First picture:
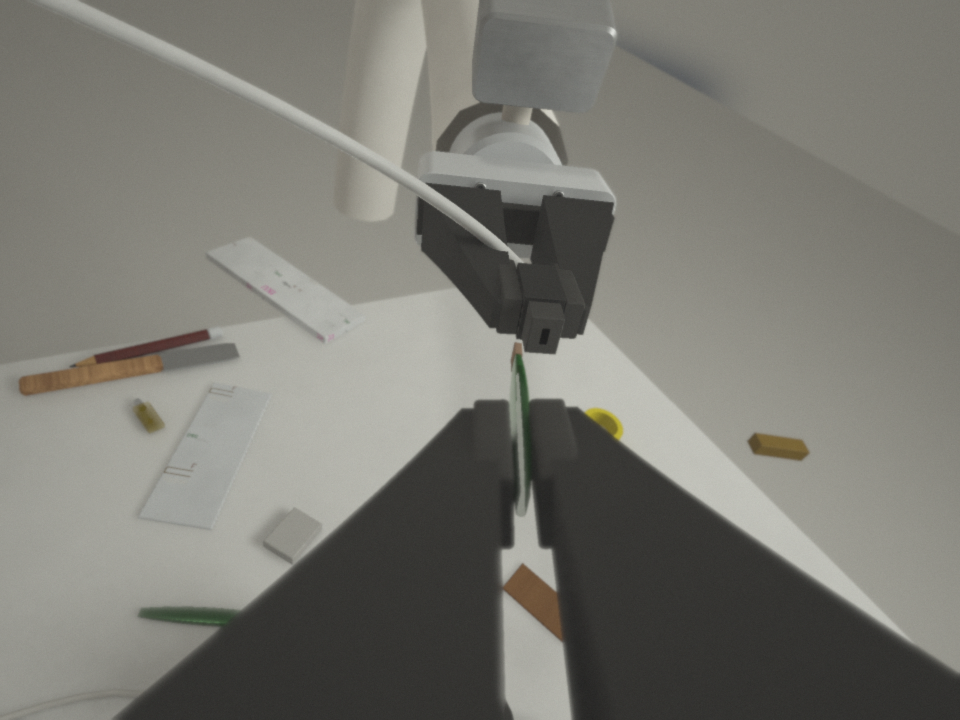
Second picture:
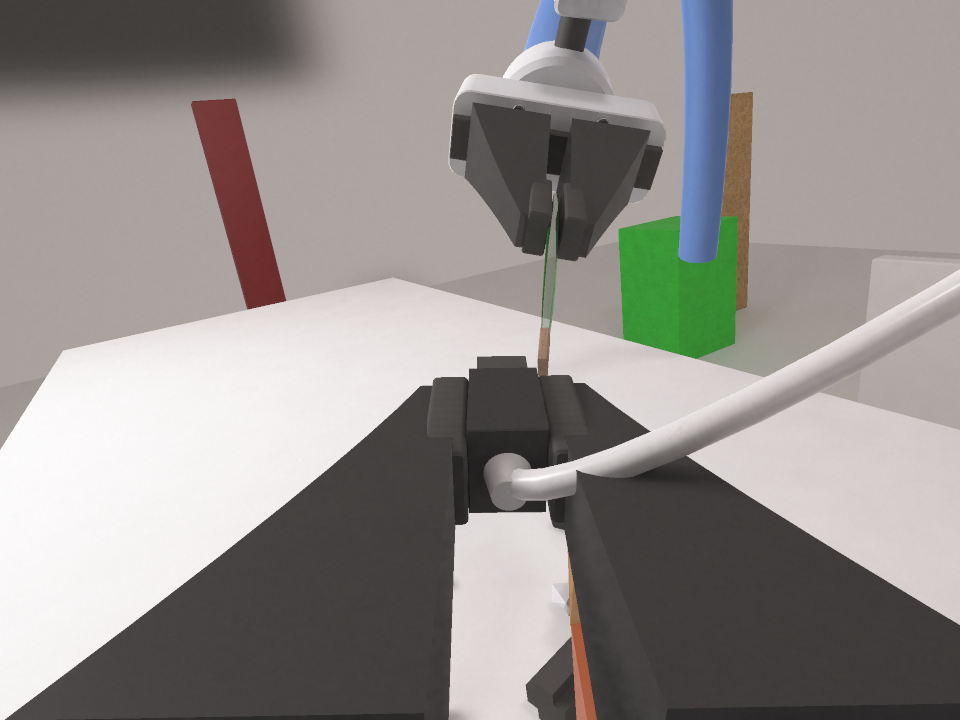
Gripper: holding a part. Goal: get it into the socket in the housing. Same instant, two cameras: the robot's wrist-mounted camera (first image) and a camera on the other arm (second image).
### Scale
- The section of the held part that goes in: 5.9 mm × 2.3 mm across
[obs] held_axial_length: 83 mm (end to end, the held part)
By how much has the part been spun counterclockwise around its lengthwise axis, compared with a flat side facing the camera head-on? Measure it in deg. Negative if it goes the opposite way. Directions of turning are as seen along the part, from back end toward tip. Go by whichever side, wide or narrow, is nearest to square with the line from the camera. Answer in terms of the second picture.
-4
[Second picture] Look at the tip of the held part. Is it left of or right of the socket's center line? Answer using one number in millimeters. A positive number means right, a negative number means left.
+9.8
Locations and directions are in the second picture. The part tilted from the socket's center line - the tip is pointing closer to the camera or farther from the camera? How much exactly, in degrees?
farther, 18°
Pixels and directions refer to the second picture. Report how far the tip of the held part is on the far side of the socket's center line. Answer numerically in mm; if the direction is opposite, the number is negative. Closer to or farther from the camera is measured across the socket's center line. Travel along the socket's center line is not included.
+1.7
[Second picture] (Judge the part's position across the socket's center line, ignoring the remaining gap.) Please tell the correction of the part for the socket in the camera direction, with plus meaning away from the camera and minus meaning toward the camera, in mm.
-1.7 mm
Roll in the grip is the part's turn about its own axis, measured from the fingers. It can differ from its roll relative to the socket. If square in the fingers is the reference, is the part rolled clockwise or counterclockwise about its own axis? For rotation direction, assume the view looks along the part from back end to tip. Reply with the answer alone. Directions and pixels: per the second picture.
clockwise
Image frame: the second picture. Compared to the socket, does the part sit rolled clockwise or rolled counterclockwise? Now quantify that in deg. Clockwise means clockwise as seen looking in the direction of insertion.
clockwise, 3°
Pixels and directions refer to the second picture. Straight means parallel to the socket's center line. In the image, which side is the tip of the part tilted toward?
Left
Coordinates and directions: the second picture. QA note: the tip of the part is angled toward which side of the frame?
Left
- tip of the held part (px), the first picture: (516, 351)
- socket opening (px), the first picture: (544, 336)
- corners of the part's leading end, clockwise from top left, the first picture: (514, 341), (522, 342), (518, 361), (510, 359)
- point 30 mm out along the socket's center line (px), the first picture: (560, 399)
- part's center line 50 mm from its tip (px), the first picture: (519, 419)
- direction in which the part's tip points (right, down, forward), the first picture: [0.05, -0.31, 0.95]
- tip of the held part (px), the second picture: (542, 367)
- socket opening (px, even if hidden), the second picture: (501, 384)
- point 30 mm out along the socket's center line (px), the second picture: (497, 333)
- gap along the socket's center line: 8.7 mm
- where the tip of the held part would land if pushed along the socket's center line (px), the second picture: (546, 384)
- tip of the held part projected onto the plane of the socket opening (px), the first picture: (513, 334)
